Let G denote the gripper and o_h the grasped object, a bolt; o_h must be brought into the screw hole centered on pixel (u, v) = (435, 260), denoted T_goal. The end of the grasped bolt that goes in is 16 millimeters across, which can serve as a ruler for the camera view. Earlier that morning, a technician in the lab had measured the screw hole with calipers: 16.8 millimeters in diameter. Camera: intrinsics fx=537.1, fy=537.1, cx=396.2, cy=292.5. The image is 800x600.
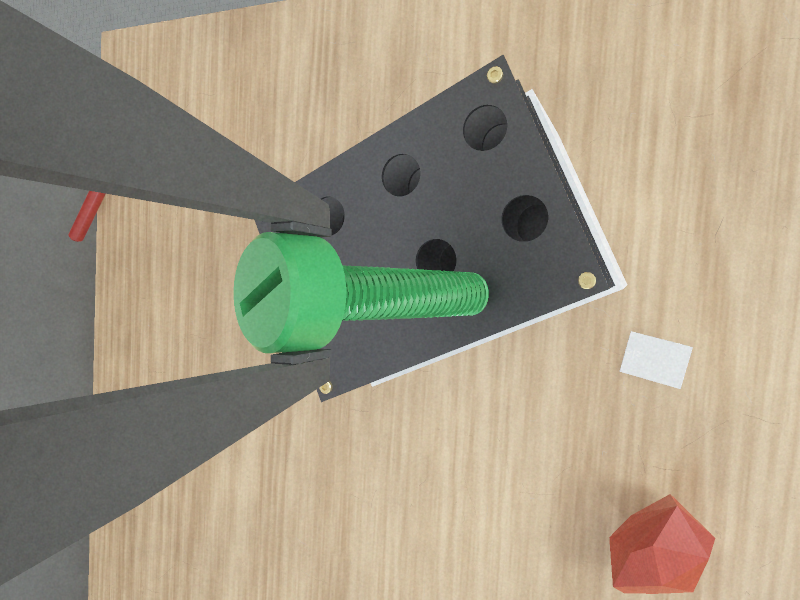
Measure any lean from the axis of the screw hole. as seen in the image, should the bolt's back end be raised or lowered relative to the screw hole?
it should be lowered.
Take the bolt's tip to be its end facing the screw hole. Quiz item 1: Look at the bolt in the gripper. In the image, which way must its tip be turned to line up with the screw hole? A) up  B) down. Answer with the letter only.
A
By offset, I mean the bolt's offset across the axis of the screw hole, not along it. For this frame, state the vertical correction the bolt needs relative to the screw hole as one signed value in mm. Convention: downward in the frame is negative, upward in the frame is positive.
+12.7 mm
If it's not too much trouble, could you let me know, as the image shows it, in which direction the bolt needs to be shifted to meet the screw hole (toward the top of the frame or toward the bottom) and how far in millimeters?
Toward the top of the frame, 12.7 mm
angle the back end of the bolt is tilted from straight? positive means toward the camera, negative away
-21.3°
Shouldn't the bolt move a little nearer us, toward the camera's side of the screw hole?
No
